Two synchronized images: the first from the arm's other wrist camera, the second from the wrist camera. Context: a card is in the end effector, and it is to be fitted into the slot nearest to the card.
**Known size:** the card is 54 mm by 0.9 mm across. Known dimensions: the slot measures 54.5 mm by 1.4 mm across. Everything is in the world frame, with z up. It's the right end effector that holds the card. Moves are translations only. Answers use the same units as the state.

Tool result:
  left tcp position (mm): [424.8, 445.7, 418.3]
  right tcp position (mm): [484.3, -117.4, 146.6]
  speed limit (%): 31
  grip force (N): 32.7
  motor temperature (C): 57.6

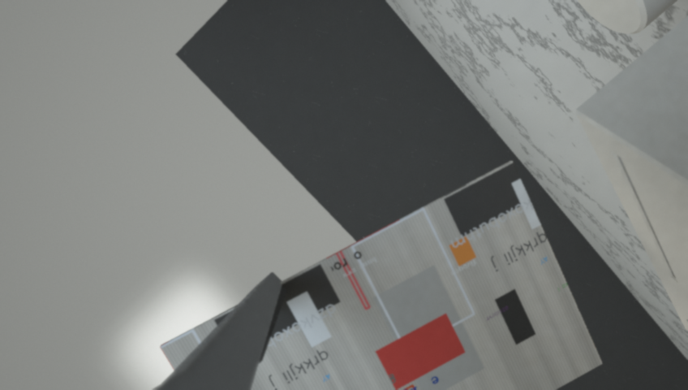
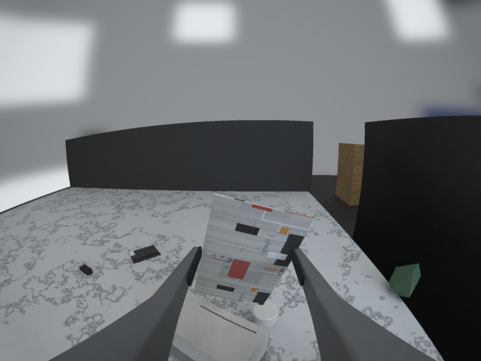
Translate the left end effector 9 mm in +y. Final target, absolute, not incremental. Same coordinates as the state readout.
[424.8, 454.7, 418.3]

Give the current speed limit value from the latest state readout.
31%

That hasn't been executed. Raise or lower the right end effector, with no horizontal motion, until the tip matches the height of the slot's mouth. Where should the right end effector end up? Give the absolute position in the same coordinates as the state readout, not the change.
[484.3, -117.4, 127.3]
